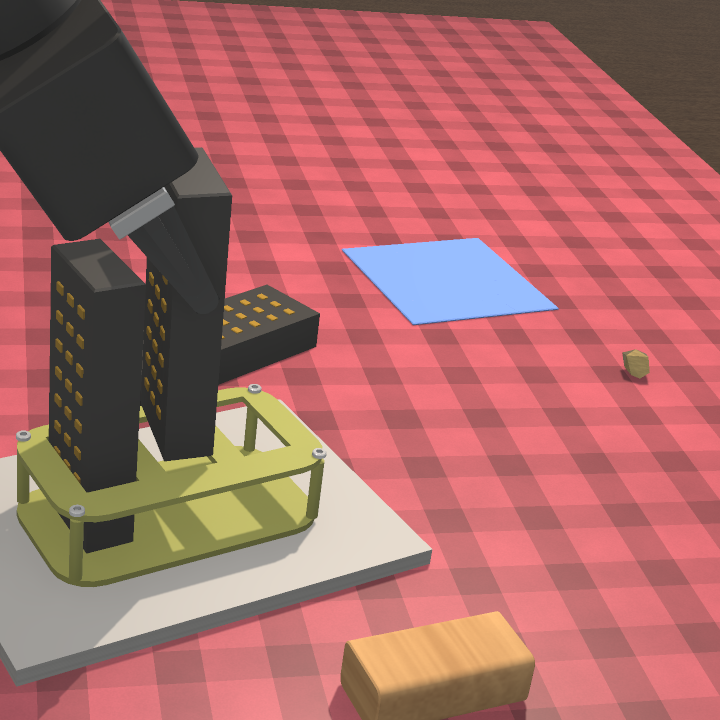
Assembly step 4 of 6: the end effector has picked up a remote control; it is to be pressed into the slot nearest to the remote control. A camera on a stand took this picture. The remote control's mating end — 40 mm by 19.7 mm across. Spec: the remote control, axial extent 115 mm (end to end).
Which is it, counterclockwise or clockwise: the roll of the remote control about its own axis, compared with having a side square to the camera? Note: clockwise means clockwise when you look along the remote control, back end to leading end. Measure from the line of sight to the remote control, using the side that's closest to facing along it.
Counterclockwise
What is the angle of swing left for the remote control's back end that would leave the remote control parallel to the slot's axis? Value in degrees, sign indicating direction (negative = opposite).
0
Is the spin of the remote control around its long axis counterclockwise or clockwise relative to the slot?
Clockwise
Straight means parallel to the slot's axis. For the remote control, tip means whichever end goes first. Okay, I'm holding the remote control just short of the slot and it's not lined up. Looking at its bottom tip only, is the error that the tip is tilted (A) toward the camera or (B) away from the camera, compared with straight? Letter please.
B
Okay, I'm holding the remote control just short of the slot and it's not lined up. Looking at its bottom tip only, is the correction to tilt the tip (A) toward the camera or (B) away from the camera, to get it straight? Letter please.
A
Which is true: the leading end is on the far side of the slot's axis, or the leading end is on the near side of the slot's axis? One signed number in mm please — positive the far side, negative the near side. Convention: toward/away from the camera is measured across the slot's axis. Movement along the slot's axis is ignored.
0.7
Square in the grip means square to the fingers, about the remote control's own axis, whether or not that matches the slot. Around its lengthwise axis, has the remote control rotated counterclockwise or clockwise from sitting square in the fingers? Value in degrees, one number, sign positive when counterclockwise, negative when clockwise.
0
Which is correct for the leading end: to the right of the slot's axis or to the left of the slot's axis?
Right
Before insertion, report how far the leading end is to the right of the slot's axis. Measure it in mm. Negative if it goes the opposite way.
2.2
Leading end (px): (176, 430)
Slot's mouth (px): (169, 441)
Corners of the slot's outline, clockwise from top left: (123, 420), (171, 410), (217, 462), (167, 474)
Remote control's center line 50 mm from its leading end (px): (182, 324)
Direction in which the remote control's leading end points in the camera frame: [-0.11, 0.84, 0.53]
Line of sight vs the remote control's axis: 55°
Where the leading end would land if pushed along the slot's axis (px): (175, 440)
